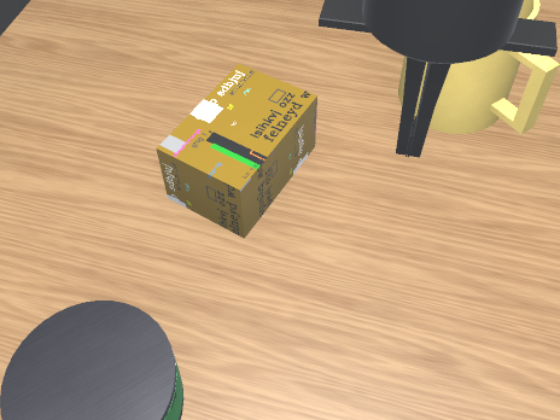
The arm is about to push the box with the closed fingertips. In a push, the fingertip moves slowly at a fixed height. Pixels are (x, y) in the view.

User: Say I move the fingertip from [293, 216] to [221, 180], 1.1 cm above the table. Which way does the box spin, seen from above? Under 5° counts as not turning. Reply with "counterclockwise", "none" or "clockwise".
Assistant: clockwise
